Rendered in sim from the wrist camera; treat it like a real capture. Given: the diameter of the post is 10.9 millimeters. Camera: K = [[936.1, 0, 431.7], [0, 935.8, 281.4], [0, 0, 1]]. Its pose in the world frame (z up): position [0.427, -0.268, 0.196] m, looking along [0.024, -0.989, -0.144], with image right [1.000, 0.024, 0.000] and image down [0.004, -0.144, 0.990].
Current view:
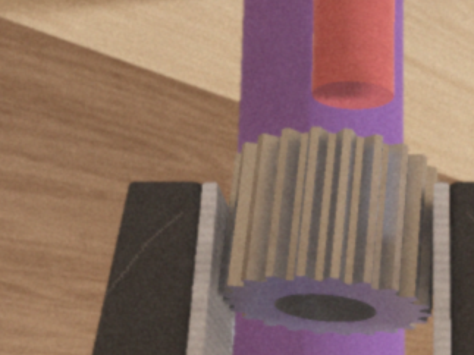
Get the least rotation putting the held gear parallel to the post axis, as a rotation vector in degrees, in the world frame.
[9, 3, 0]

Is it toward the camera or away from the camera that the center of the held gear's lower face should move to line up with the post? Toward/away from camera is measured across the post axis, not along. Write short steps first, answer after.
Leading end at [338, 173], post at [352, 95]
Gap along the axis ≈ 12.6 mm
Pushed straight on, it lands at [339, 75]
Its miss has a component of 19.9 px toward the camera
Scale that way ≈ 2.72 px/mm
Offset = 19.9 / 2.72 = 7.3 mm
=> Away

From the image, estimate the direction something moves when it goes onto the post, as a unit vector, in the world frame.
[0.00, 0.00, -1.00]

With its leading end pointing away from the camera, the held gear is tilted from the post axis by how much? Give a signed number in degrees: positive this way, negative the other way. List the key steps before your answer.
Leading end at [338, 173]
10 mm back along its center line: [331, 250]
If it were straight, that would be at [336, 253]
The difference has a component of 2.2 px toward the camera
At about 1.45 px/mm, that's 2.2 / 1.45 = 1.5 mm
Its tail end leans asin(1.5 / 10) = 9° that way, so its leading end points away from the camera
=> 9

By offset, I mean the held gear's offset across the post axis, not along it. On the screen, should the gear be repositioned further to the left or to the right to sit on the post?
It should be repositioned further to the right.

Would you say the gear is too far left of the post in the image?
Yes

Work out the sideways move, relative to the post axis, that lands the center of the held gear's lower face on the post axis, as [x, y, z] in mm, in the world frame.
[1.2, -7.4, 0.0]

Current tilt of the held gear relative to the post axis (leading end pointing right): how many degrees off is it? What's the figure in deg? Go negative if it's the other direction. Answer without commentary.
4

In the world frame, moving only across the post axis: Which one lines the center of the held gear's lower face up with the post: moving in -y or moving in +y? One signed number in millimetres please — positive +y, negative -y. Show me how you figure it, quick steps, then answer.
Move right ≈ 1.7 mm, along [1.00, -0.07, 0.00]
Move away from the camera ≈ 7.3 mm, along [-0.07, -1.00, 0.00]
y: 1.7 × -0.07 + 7.3 × -1.0 = -7.4 mm
=> -7.4
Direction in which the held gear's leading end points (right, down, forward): [0.06, -0.95, 0.30]
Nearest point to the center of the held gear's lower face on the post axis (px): [351, 188]
